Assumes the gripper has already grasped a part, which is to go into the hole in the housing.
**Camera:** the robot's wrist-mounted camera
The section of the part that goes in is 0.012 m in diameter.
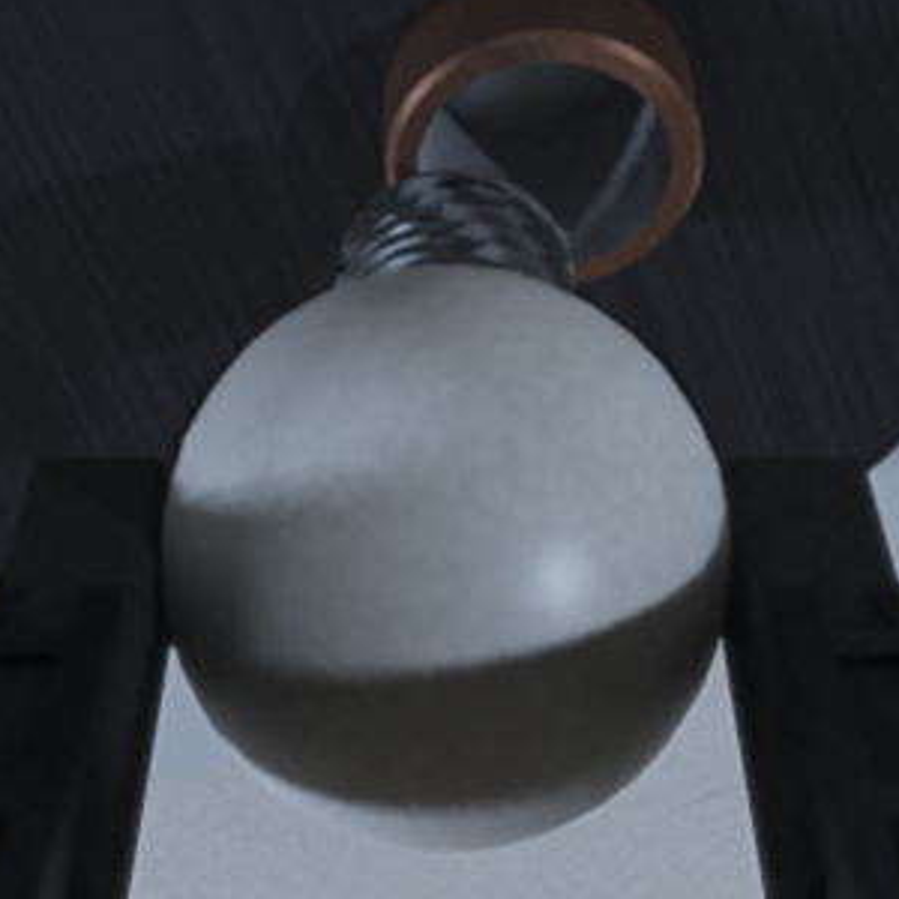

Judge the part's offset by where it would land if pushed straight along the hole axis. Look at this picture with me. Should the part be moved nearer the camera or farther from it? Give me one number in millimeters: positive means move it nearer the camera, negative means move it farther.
+2 mm
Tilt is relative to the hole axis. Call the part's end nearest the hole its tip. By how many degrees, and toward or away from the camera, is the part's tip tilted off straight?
13 degrees, away from the camera.
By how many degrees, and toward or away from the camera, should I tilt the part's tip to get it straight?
13 degrees, toward the camera.
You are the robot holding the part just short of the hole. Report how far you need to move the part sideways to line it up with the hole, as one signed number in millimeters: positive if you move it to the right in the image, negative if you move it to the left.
+5 mm
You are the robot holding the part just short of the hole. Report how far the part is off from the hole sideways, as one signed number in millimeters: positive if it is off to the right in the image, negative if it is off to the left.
-5 mm
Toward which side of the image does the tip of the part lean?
Right
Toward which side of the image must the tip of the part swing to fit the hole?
Left
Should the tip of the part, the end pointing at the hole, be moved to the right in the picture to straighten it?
No
